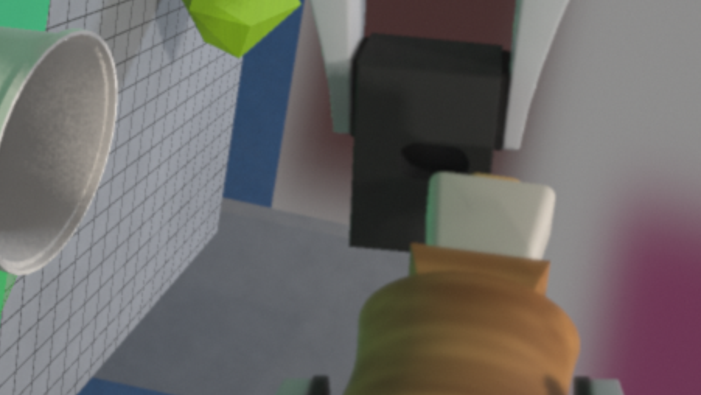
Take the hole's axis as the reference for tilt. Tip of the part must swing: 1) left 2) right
1
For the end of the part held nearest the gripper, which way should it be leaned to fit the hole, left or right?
right
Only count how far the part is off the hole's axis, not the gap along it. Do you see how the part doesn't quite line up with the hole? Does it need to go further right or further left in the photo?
It needs to go further left.
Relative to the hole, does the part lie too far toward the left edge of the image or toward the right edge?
It lies too far toward the right edge.
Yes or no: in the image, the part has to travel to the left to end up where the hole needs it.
Yes
